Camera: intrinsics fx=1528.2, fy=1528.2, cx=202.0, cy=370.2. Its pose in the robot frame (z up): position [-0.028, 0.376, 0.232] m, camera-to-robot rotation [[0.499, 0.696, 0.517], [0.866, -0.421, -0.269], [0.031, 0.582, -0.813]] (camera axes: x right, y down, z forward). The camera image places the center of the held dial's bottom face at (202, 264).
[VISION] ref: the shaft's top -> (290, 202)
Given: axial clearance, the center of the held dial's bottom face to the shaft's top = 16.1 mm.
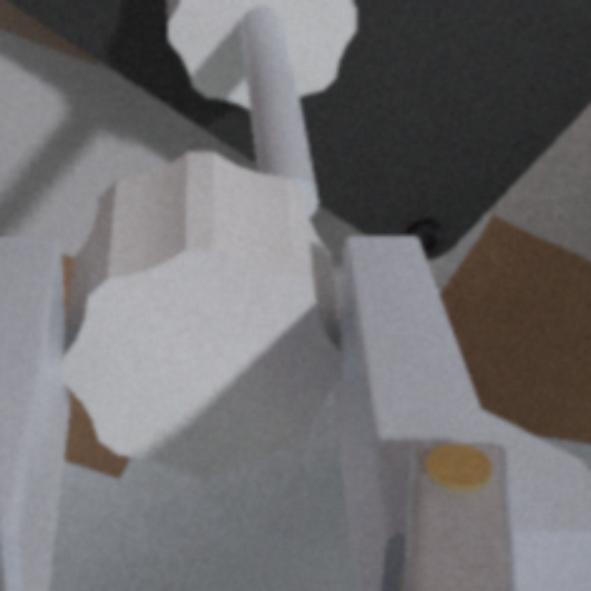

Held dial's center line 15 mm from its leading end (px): (202, 352)
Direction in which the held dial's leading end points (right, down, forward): [0.00, -0.59, 0.80]
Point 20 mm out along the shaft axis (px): (305, 302)
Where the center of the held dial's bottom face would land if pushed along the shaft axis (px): (198, 185)
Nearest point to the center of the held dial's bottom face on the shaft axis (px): (302, 281)
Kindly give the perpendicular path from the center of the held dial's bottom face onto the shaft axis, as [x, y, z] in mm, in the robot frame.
[6.9, 7.6, 0.0]
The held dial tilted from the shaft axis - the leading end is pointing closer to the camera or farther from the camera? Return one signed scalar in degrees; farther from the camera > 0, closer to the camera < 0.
-1
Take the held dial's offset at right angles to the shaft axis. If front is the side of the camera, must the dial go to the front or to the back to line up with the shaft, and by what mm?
To the back, 3.3 mm.
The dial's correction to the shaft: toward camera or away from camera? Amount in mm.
Away from camera, 3.3 mm.
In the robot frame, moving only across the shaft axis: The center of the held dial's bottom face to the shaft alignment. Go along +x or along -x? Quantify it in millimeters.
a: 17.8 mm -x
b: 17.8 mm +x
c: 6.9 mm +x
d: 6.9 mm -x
c
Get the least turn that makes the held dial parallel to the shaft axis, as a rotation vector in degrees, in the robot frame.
[-2, 0, 0]
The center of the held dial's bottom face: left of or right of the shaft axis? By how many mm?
Left, 9.7 mm
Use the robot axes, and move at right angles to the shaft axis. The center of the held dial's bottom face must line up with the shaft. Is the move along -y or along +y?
+y
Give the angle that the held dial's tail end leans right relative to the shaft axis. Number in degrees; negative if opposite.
-2
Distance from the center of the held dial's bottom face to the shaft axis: 10.3 mm
